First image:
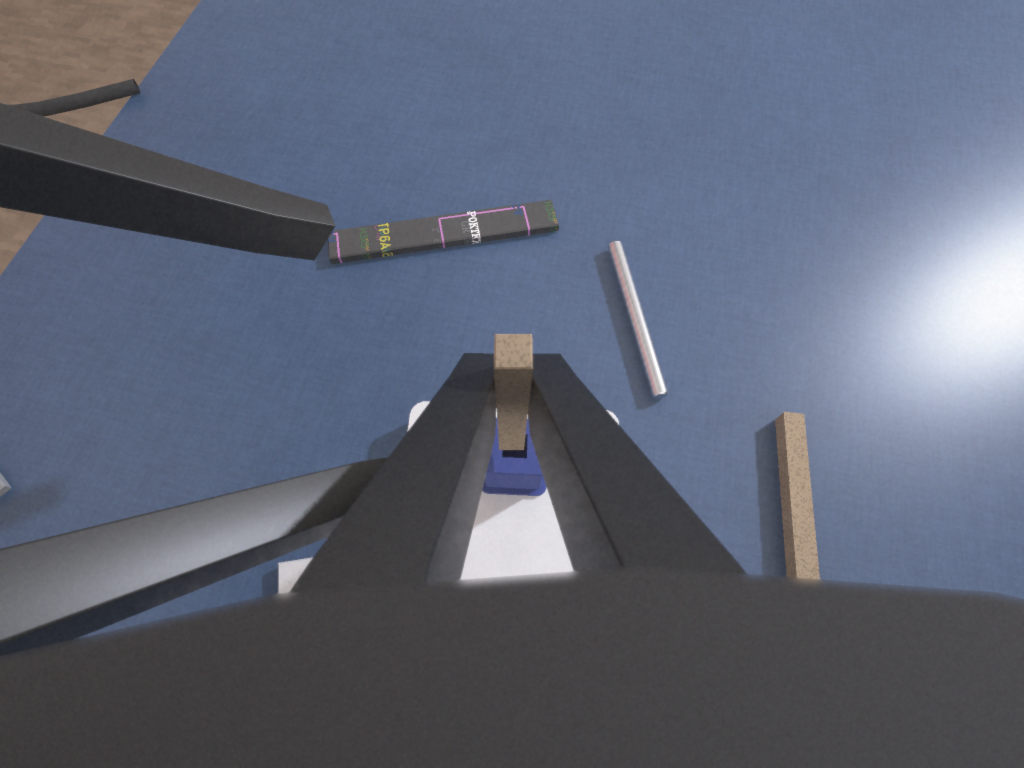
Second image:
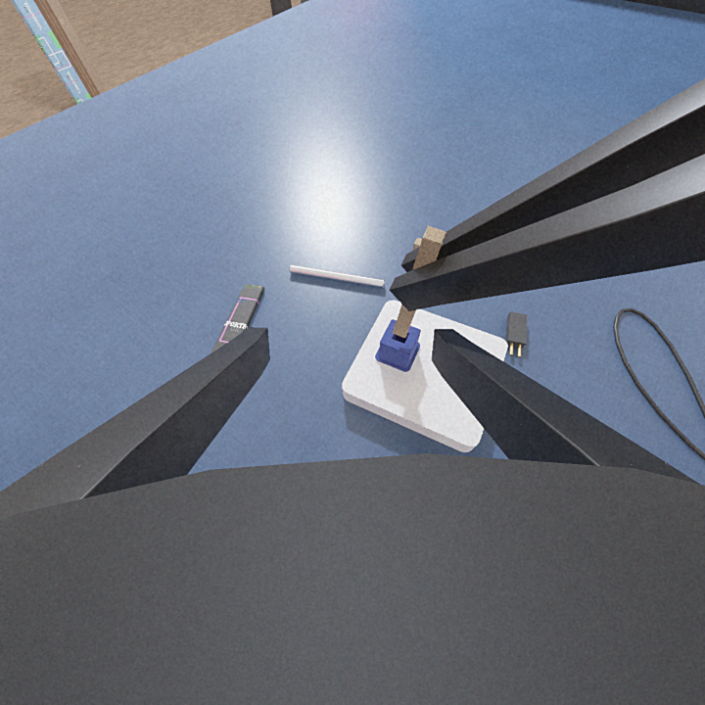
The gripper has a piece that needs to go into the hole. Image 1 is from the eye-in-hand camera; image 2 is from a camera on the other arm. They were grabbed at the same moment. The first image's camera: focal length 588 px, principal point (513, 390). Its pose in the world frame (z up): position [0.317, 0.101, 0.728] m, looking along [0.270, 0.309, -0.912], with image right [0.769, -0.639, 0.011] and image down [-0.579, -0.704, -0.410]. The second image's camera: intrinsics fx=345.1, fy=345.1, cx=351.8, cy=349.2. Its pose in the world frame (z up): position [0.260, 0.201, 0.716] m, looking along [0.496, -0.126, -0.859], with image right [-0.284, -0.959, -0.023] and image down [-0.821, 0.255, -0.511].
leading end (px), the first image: (511, 438)
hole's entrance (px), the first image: (514, 445)
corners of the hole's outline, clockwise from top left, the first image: (502, 433), (527, 434), (526, 458), (501, 457)
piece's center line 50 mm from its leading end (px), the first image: (512, 384)
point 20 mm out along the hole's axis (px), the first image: (515, 423)
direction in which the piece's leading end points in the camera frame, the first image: [-0.01, 0.32, 0.95]
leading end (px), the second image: (401, 330)
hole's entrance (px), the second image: (400, 335)
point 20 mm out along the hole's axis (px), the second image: (404, 315)
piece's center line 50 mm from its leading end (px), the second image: (422, 270)
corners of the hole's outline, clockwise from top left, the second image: (396, 328), (409, 333), (404, 343), (391, 338)
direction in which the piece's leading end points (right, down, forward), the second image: [-0.06, 0.48, 0.88]
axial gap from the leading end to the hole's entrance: 6.9 mm
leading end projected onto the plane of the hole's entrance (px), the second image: (399, 337)
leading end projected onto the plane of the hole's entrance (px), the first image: (511, 445)

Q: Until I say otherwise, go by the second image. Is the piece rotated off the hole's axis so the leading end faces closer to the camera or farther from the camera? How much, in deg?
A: farther, 1°

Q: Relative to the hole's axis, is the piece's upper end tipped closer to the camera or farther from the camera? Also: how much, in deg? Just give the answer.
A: closer, 1°

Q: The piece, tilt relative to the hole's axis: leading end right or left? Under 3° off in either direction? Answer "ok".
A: left

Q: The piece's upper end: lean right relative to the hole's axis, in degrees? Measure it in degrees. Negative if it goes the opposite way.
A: 5

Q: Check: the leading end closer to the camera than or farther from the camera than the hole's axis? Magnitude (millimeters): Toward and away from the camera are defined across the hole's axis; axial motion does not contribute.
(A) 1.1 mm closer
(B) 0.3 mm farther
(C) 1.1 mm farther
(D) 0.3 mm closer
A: A

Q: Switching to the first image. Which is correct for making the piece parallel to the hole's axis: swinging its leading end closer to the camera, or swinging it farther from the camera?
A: closer

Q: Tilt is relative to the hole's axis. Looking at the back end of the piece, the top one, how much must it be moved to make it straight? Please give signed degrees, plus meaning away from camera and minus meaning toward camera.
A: +5°
